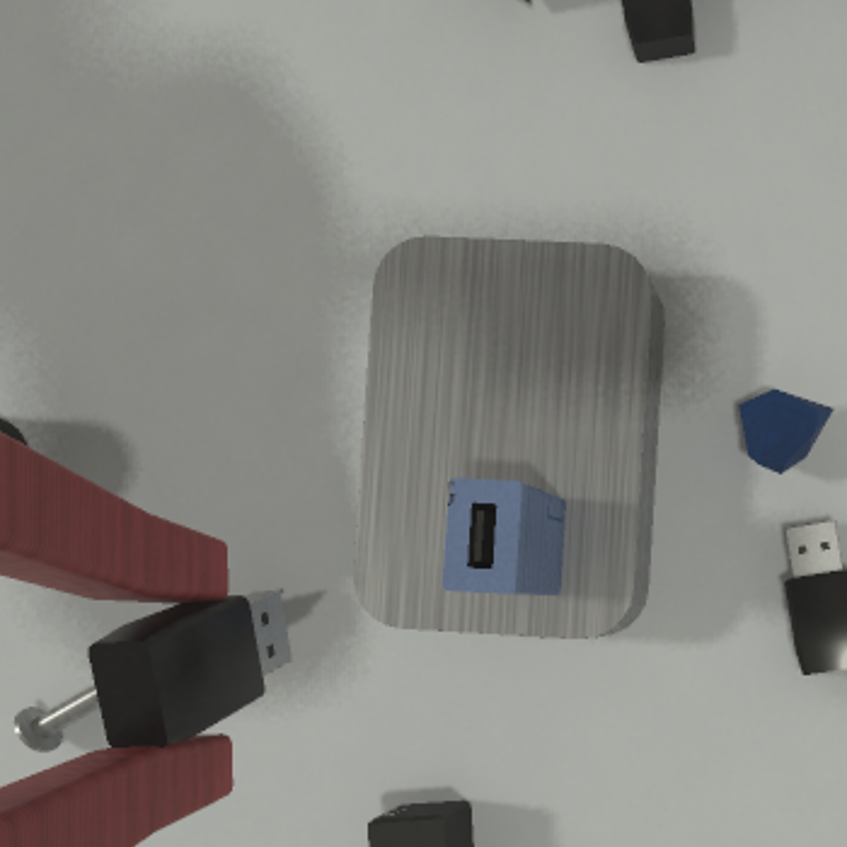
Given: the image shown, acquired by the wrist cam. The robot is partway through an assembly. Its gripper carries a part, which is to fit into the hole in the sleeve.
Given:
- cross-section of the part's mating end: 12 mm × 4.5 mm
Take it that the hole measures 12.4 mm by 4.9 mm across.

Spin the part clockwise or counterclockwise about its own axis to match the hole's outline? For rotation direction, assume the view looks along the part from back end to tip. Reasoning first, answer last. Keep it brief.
Across its tip, its midline runs from [267, 590] to [280, 661]
Matched to the hole, that would run from [271, 590] to [276, 661]
So it's rolled about 7° counterclockwise
Answer: Clockwise

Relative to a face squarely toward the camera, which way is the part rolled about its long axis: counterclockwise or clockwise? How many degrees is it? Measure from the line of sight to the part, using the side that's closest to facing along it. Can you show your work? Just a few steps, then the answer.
Across its tip, its midline runs from [267, 590] to [280, 661]
Square to the camera, that would run from [255, 593] to [292, 658]
So it's rolled about 21° clockwise
Answer: Clockwise, 21 degrees

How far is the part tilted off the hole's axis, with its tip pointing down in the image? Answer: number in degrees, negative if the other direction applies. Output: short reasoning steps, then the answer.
Tip at [273, 626]
30 mm back along its center line: [150, 685]
If it were straight, that would be at [150, 632]
The difference has a component of 53.3 px down in the image
At about 7.52 px/mm, that's 53.3 / 7.52 = 7.1 mm
Its back end leans asin(7.1 / 30) = 14° that way, so its tip points up in the image
Answer: -14

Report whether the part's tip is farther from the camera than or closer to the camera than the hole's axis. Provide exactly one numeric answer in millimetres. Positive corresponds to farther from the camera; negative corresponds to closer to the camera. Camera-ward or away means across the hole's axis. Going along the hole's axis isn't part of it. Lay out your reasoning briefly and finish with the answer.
Tip at [273, 626], hole at [482, 535]
Gap along the axis ≈ 25.2 mm
Pushed straight in, it lands at [347, 622]
Its miss has a component of 129.6 px farther from the camera
Scale that way ≈ 5.22 px/mm
Offset = 129.6 / 5.22 = 24.8 mm
Answer: 24.8

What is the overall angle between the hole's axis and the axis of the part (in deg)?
14 degrees
